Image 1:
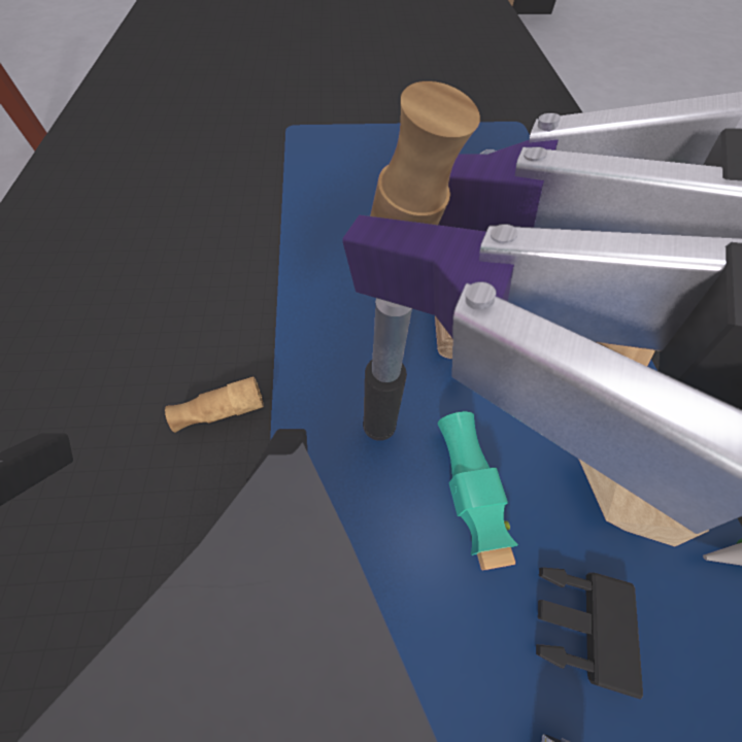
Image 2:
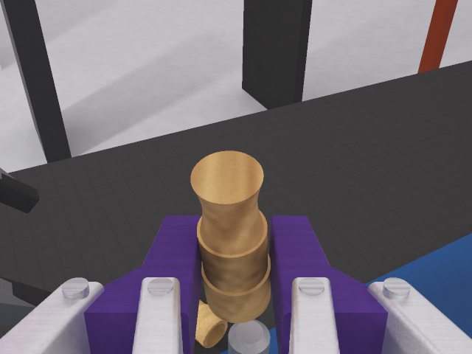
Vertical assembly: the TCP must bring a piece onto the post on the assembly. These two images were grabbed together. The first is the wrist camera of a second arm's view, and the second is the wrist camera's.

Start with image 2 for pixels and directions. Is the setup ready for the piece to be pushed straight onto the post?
No. Swing the piece's upper end 3° right and 11° away from the camera, pivoting on its bottom. Move the piece 3 mm right and 2 mm toward the camera. Then guide it straight on.
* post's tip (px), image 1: (394, 297)
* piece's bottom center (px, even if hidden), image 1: (386, 270)
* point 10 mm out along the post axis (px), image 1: (397, 274)
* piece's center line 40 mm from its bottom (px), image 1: (432, 134)
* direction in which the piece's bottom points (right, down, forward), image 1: [-0.17, 0.38, 0.91]
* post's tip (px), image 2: (249, 331)
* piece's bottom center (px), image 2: (238, 293)
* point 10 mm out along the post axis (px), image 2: (250, 308)
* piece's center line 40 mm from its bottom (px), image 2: (228, 192)
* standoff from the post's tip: 13 mm
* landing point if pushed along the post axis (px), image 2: (237, 324)
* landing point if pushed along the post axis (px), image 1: (383, 302)
